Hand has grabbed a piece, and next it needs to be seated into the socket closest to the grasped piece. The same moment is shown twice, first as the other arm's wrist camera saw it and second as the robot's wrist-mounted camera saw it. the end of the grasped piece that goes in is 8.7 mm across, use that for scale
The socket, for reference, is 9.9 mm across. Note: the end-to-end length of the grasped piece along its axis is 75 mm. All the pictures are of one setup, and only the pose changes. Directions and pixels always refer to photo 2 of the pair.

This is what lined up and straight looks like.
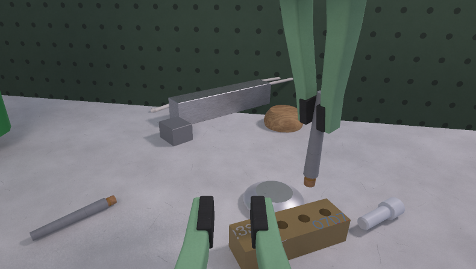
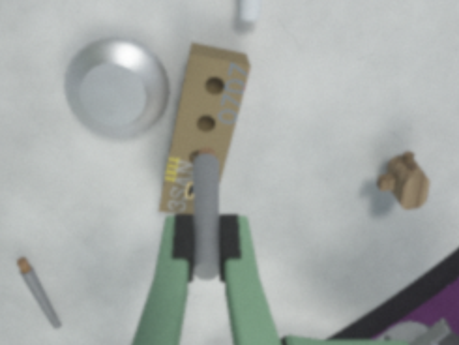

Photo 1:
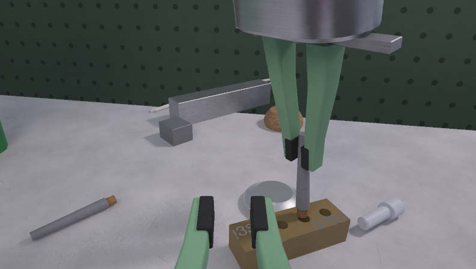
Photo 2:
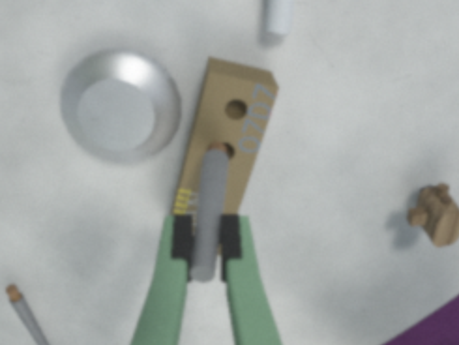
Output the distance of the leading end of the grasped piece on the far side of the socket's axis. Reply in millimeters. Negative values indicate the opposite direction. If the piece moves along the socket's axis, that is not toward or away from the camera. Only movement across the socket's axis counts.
-1.8
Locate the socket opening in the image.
(224, 152)
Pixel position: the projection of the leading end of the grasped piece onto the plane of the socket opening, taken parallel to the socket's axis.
(216, 149)
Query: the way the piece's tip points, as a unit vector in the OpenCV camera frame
[0.11, -0.47, 0.88]
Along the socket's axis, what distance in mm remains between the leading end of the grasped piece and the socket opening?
0.5 mm

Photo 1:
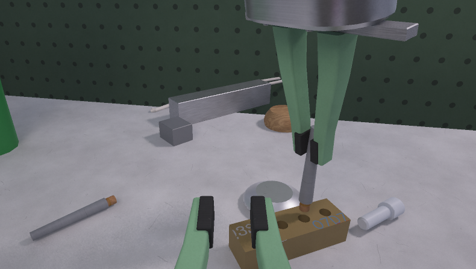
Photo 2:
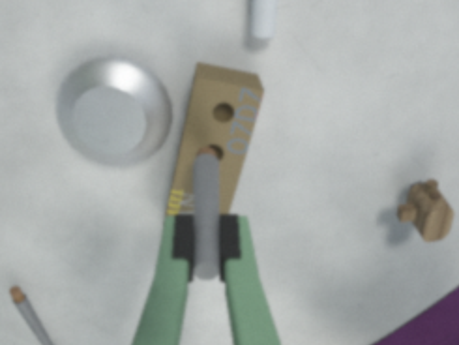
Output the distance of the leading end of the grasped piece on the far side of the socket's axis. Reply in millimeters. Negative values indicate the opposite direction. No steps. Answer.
-2.9
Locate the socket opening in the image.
(213, 153)
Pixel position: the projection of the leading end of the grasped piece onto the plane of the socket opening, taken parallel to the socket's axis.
(206, 148)
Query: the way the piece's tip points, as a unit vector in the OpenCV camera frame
[0.03, -0.42, 0.91]
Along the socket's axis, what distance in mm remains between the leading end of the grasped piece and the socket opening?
6.3 mm
